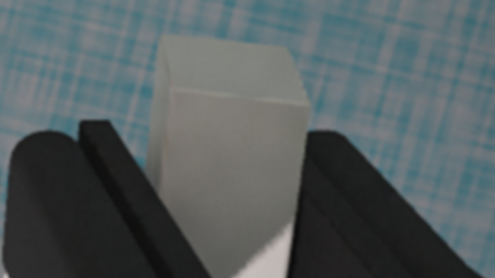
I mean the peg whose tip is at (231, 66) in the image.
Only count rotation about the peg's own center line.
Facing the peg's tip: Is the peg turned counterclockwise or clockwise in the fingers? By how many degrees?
clockwise, 15 deg

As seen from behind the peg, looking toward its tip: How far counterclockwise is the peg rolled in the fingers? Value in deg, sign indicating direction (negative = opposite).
15

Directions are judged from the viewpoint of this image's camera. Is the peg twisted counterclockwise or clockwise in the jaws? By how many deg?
clockwise, 15 deg
